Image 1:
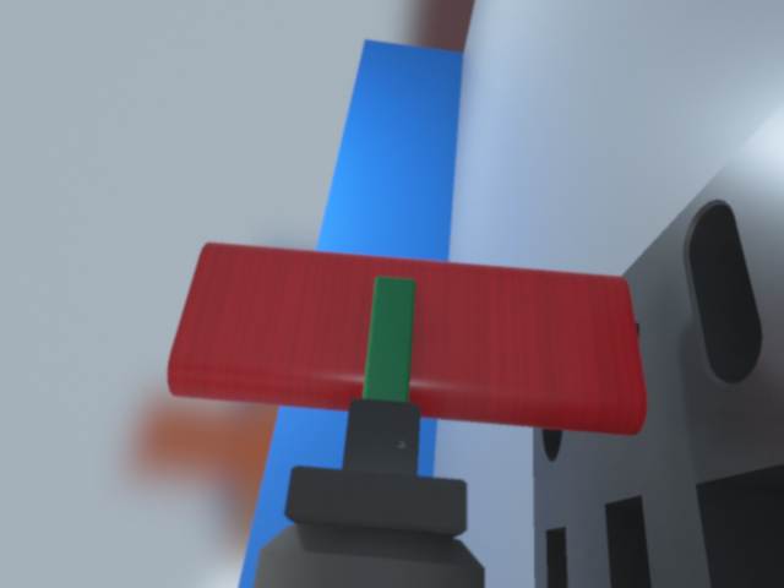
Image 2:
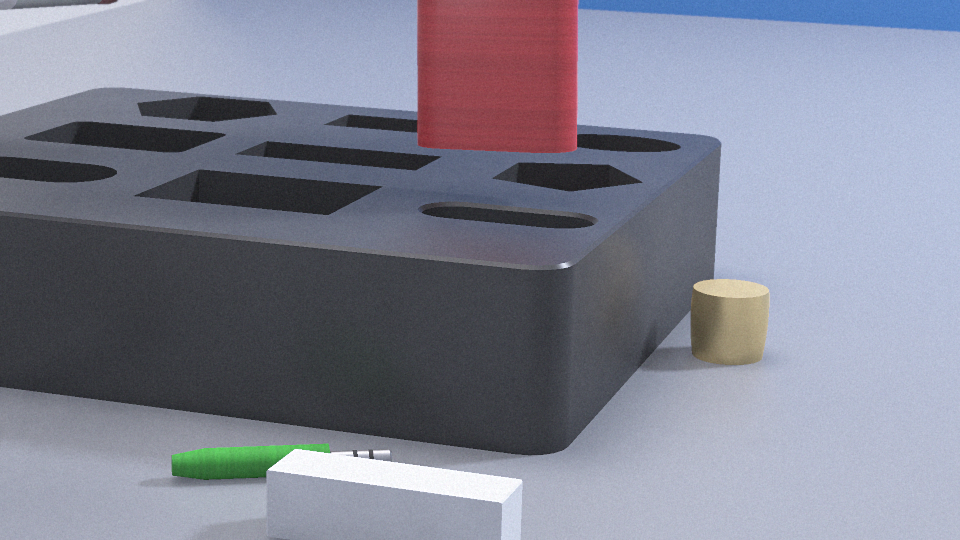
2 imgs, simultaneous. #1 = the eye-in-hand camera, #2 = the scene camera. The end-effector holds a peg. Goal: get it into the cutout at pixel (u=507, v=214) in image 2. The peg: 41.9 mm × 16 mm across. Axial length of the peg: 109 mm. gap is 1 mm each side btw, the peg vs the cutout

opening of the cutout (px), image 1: (717, 288)
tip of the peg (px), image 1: (623, 351)
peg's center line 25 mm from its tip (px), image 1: (525, 343)
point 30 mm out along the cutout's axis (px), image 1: (587, 270)
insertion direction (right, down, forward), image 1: [0.99, 0.14, 0.01]
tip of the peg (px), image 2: (496, 146)
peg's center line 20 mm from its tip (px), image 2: (496, 68)
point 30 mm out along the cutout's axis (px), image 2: (511, 94)
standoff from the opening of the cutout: 13.0 mm
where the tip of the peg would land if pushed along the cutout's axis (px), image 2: (495, 196)
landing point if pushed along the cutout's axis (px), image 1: (674, 358)
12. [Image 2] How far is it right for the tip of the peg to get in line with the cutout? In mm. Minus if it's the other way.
3.2
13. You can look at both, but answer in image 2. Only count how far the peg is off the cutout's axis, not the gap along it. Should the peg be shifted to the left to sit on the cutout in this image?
No
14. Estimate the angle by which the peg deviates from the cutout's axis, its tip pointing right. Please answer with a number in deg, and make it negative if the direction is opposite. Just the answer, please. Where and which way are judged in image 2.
2
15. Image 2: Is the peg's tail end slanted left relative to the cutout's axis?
yes
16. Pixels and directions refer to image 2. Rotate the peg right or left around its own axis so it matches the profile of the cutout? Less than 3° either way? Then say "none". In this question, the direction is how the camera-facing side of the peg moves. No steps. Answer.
none
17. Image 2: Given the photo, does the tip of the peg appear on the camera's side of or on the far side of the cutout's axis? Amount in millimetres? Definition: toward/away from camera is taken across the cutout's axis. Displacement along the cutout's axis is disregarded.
22.0 mm to the far side
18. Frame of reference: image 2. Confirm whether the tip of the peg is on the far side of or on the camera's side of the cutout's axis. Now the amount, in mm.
22.0 mm to the far side
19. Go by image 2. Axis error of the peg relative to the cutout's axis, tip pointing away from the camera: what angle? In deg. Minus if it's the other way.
-3
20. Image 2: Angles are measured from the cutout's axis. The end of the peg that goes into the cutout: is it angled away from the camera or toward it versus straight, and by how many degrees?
Toward the camera, 3°
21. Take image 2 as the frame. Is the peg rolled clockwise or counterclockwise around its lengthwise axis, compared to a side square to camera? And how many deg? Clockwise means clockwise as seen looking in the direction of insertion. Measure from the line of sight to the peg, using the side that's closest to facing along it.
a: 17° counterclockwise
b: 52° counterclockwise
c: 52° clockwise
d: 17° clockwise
d
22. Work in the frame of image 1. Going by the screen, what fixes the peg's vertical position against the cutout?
Bring it higher
